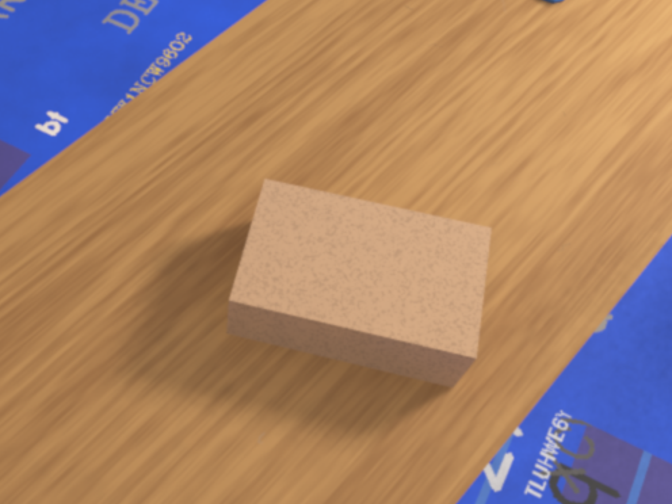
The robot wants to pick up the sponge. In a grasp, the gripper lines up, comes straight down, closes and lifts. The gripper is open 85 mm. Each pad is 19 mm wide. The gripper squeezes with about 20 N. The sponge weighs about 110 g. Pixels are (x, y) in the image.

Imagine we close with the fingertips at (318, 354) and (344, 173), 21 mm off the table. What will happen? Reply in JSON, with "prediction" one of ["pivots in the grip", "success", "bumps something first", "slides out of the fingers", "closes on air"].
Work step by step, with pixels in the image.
Way in: clear.
The fingers overlap it by 4 mm from their tips.
Width at the pads: 59 mm
Once gripped, the pads press on it head-on.
Weight: about 110 g
Center of mass: (357, 281), 12 mm horizontally from the middle of where it's gripped
The pads can hold that.
Answer: {"prediction": "success"}
